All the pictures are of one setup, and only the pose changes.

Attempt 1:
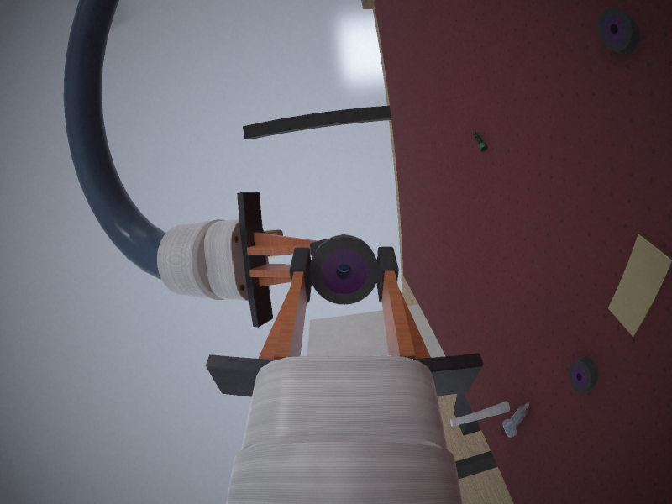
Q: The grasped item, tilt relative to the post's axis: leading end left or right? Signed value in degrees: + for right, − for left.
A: 0
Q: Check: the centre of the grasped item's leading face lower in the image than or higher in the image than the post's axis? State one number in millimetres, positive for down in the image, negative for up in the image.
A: 0
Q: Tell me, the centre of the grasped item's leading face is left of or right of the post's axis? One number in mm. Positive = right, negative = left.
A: 0

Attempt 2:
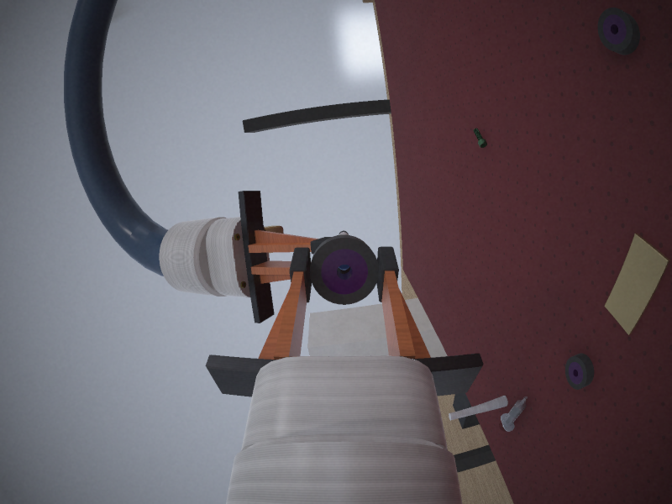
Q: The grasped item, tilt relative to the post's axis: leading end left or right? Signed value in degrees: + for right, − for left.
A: -3
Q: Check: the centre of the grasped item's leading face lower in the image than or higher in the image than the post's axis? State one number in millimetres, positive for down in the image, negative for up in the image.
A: 0
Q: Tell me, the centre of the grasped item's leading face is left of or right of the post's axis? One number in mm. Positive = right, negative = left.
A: 0

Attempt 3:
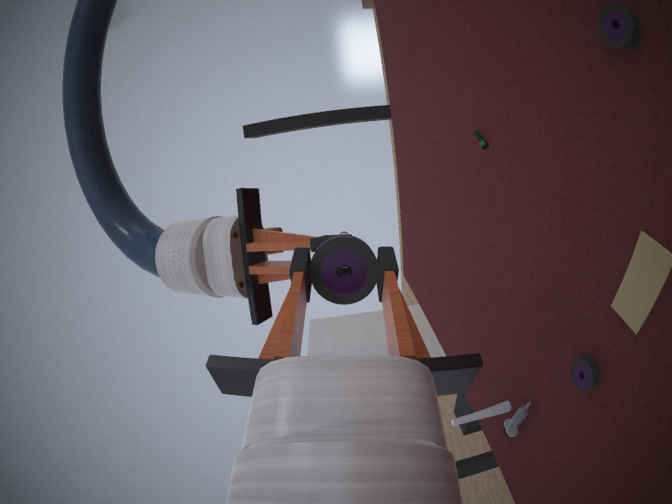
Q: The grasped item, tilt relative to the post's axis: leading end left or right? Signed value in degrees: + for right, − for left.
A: 0
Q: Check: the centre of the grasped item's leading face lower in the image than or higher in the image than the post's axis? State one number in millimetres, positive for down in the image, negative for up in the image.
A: 3
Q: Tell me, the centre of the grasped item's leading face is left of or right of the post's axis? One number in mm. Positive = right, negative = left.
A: 0

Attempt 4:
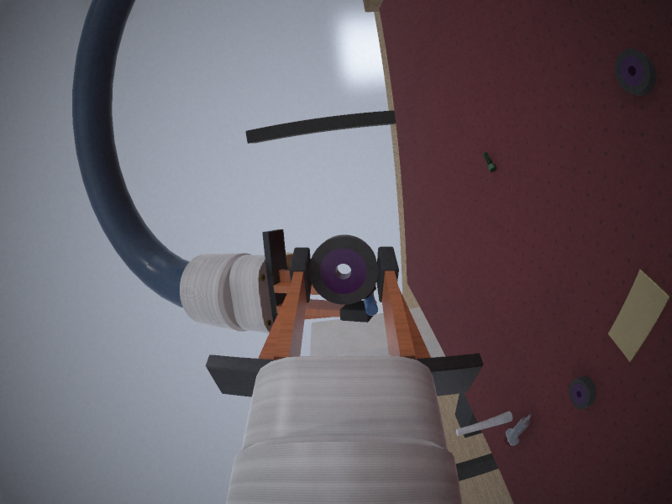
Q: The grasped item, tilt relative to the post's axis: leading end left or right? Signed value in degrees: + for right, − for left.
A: 4
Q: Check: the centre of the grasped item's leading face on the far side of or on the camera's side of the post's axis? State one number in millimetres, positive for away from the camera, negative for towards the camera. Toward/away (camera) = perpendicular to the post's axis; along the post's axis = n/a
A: -31
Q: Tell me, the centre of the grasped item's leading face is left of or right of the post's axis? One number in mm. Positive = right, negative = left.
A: -11

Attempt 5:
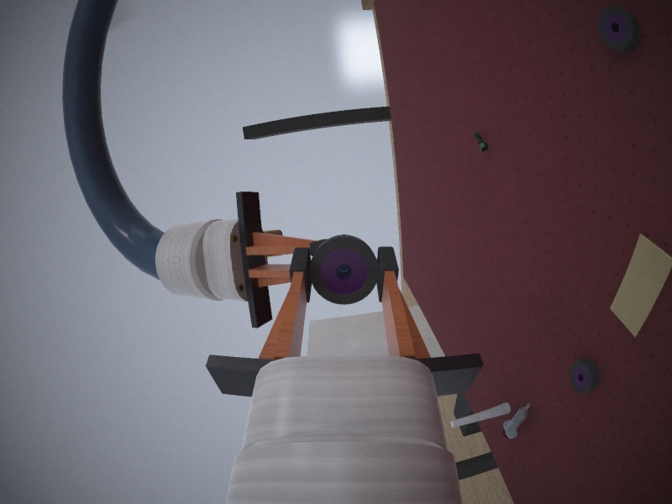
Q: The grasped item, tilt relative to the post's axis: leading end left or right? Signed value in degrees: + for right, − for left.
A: 0
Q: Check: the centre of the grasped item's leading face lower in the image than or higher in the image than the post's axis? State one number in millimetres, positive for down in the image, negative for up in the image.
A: 0
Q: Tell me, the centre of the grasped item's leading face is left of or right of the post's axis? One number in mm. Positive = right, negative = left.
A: 0
